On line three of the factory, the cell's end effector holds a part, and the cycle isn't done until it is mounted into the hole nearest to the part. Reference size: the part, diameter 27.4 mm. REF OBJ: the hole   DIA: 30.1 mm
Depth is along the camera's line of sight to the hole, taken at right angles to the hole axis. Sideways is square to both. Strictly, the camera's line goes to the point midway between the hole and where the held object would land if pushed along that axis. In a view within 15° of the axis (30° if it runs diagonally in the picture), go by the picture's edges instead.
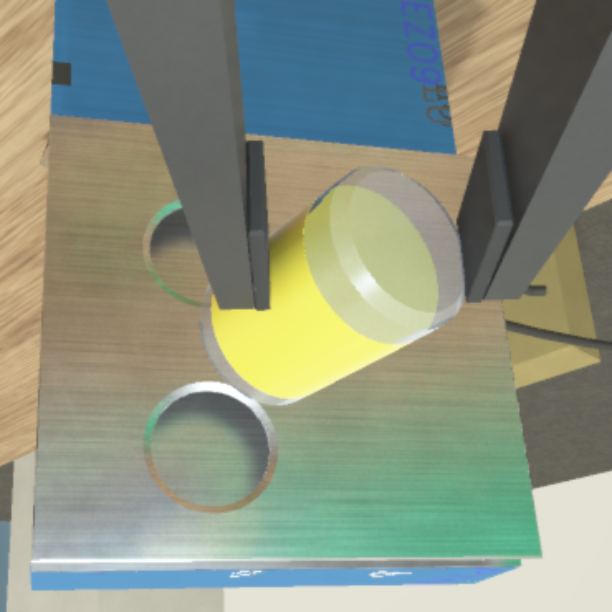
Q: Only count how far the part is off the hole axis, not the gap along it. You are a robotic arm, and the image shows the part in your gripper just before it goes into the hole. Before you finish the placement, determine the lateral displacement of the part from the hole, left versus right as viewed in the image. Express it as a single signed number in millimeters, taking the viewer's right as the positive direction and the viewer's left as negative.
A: -3 mm
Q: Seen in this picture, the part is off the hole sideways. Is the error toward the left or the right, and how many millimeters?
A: Toward the left, 3 mm
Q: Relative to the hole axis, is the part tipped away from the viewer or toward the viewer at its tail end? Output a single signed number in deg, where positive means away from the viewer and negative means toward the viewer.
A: 10
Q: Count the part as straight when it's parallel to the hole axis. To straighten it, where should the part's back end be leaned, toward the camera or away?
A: It should be leaned toward the camera.
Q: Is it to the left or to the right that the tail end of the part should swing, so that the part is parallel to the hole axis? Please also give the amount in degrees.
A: Left, 18 degrees
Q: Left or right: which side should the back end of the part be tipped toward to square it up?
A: Left
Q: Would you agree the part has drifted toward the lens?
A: No
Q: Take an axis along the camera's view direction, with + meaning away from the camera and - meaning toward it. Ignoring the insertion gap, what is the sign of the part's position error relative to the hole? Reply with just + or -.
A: +
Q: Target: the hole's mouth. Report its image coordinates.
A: (211, 446)
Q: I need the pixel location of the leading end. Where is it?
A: (257, 338)
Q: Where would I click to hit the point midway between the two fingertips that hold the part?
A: (364, 265)
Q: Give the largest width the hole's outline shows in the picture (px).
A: 121 px
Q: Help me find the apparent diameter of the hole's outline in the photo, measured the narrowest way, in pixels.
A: 114 px
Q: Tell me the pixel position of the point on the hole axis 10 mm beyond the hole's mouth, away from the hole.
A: (219, 433)
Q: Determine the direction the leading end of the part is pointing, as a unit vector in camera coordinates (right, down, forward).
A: [-0.55, 0.32, 0.77]
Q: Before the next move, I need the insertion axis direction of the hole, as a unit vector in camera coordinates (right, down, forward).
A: [-0.22, 0.36, 0.90]
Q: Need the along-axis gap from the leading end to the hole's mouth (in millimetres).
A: 61 mm
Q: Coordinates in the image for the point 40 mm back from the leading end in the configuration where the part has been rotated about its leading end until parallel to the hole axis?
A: (317, 229)
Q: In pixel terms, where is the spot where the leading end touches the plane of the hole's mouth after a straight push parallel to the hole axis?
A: (202, 437)
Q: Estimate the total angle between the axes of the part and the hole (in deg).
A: 20 degrees
